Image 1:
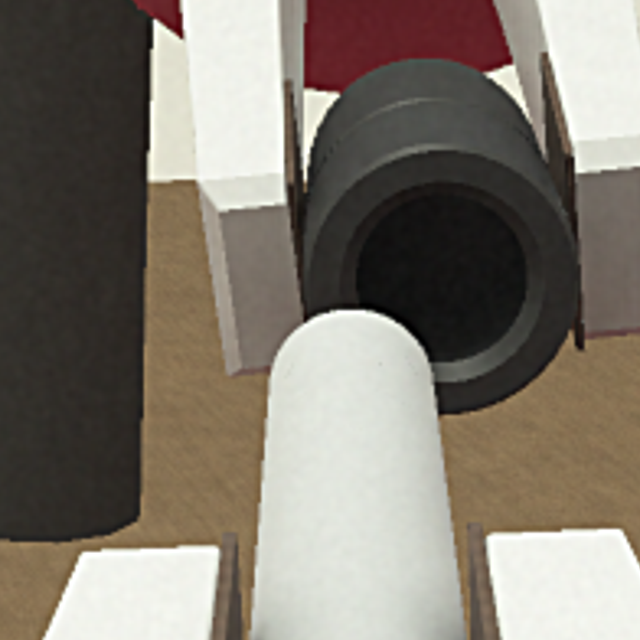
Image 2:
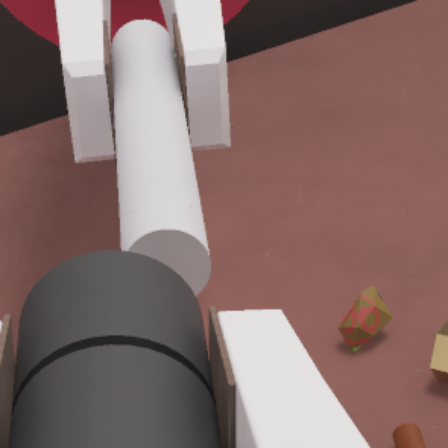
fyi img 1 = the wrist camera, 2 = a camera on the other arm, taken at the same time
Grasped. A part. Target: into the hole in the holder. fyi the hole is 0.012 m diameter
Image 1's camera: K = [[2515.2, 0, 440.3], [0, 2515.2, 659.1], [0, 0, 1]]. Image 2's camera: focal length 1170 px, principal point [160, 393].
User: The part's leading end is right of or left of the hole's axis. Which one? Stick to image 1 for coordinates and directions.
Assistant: Left
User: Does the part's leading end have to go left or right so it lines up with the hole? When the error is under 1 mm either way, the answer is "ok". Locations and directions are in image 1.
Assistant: Right
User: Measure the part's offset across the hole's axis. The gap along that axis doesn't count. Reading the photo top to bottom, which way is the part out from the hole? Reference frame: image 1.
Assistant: Toward the bottom
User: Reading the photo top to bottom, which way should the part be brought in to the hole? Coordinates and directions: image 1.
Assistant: Toward the top
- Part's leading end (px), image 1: [351, 389]
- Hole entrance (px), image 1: [442, 283]
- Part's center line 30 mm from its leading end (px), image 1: [356, 553]
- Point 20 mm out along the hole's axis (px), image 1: [455, 364]
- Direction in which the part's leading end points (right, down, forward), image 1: [-0.04, -0.39, 0.92]
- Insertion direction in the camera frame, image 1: [-0.04, -0.39, 0.92]
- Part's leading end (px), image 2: [166, 268]
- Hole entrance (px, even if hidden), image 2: [111, 329]
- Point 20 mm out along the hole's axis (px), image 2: [108, 237]
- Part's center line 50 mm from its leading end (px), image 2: [148, 103]
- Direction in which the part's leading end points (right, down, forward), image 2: [0.05, 0.59, -0.81]
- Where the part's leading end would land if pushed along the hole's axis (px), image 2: [175, 343]
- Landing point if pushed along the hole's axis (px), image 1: [349, 323]
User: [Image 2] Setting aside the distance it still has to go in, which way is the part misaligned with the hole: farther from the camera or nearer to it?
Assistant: Farther
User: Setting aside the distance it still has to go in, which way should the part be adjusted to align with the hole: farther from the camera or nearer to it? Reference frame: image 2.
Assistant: Nearer
